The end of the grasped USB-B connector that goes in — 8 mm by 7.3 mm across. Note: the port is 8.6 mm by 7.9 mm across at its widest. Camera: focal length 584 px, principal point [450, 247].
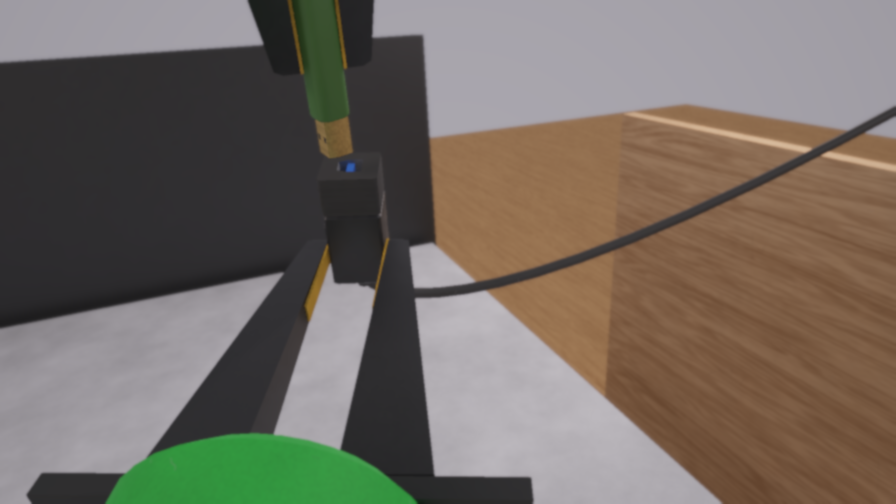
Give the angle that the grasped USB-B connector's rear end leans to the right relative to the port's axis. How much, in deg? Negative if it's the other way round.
-1
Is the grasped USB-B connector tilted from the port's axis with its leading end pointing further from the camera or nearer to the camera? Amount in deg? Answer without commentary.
Further, 2 degrees
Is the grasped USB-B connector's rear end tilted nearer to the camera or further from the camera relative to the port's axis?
Nearer
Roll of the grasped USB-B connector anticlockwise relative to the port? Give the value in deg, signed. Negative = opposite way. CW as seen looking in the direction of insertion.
36
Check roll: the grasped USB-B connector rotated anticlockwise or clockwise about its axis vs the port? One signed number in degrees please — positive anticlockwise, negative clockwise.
36
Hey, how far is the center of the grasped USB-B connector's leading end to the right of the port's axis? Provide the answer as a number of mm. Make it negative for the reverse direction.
-3.8
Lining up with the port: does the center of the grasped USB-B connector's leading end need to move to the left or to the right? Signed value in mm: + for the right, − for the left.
3.8
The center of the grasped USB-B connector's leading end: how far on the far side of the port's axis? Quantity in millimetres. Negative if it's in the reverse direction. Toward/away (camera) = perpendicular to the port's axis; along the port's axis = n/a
-5.4
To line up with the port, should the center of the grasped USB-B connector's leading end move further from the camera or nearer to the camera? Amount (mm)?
Further, 5.4 mm
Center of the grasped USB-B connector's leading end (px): [335, 152]
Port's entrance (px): [350, 165]
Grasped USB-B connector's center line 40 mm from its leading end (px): [314, 16]
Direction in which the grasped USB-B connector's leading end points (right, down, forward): [0.02, 0.81, 0.59]
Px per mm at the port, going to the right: 3.1
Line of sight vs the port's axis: 65 degrees
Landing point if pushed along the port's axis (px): [339, 174]
